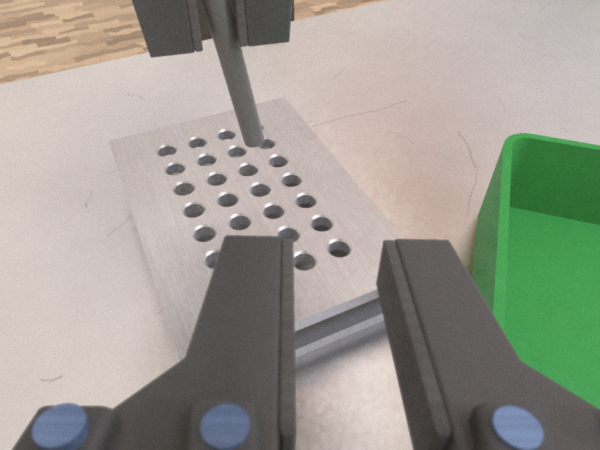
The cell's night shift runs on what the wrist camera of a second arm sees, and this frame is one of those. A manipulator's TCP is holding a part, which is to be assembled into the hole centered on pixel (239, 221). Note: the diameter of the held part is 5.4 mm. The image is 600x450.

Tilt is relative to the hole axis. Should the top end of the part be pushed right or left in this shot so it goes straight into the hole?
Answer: Right.
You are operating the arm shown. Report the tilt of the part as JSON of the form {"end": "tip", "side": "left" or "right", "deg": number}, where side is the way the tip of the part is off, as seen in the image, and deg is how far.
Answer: {"end": "tip", "side": "right", "deg": 8}
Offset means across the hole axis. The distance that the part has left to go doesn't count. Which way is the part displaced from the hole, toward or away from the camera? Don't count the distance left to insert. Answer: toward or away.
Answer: away
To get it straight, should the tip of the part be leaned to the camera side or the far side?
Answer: Lean it 5° to the camera side.
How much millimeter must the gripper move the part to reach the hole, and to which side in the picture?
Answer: 6.6 mm to the left
